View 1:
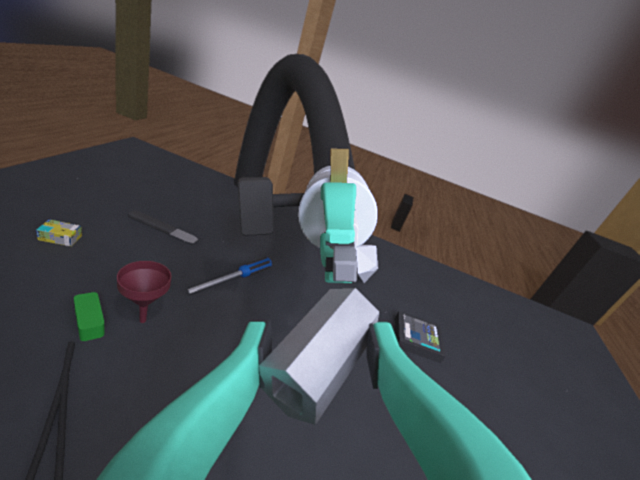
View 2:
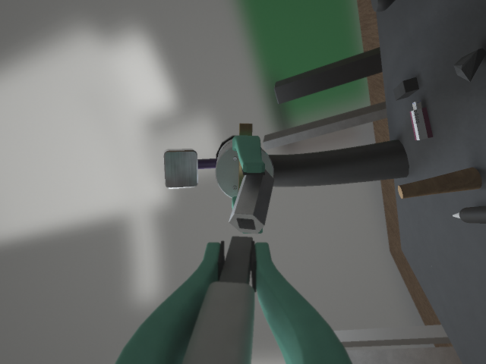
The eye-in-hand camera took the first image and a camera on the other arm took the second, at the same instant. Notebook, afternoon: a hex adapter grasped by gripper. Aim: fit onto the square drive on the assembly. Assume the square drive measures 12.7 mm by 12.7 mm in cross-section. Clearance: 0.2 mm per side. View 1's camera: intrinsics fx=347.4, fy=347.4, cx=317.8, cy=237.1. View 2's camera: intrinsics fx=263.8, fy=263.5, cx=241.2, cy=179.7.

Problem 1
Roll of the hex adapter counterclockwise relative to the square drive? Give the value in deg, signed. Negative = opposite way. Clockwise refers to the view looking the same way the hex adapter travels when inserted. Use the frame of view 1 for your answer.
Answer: -5

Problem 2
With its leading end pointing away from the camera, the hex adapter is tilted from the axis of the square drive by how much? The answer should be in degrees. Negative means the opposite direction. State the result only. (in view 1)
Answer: -7

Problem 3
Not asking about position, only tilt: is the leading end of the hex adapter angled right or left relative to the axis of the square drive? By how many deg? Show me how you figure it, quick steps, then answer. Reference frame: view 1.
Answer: Leading end at [352, 311]
30 mm back along its center line: [315, 358]
If it were straight, that would be at [356, 359]
The difference has a component of 41.7 px left
At about 2.67 px/mm, that's 41.7 / 2.67 = 15.6 mm
Its back end leans asin(15.6 / 30) = 31° that way, so its leading end points right
=> Right, 31°

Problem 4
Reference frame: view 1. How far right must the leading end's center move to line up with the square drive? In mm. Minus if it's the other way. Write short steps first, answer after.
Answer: Leading end at [352, 311], square drive at [345, 272]
Gap along the axis ≈ 36.1 mm
Pushed straight on, it lands at [349, 271]
Its miss has a component of 4.5 px right
Scale that way ≈ 1.85 px/mm
Offset = 4.5 / 1.85 = 2.4 mm
=> -2.4
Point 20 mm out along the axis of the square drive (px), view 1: [346, 292]
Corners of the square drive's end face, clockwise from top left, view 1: [335, 263], [355, 264], [354, 281], [335, 281]
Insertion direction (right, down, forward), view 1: [0.04, -0.39, 0.92]
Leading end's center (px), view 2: [246, 224]
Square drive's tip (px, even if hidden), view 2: [242, 245]
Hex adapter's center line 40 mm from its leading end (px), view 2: [256, 185]
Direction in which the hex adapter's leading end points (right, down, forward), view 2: [-0.23, 0.70, -0.67]
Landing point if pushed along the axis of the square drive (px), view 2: [241, 248]
